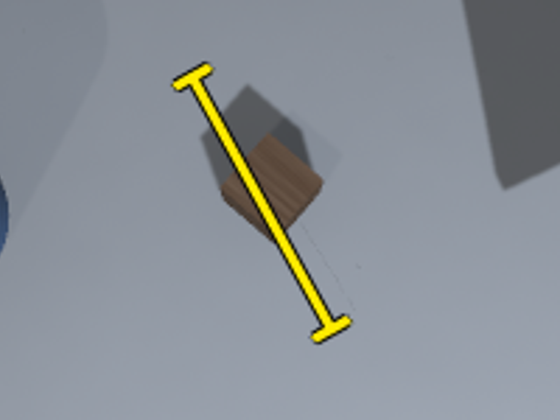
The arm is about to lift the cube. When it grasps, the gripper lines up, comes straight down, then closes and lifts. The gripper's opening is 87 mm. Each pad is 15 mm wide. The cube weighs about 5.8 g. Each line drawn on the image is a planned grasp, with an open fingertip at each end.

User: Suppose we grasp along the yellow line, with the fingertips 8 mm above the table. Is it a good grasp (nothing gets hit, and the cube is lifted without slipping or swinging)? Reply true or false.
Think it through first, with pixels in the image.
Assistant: Open fingertips: [192, 77] and [331, 329]
Way in: clear.
The fingers overlap it by 14 mm from their tips.
Width at the pads: 25 mm
Once gripped, the pads press on it head-on.
Weight: about 5.8 g
Center of mass: [271, 190], 5 mm horizontally from the middle of where it's gripped
The pads can hold that.
Answer: true
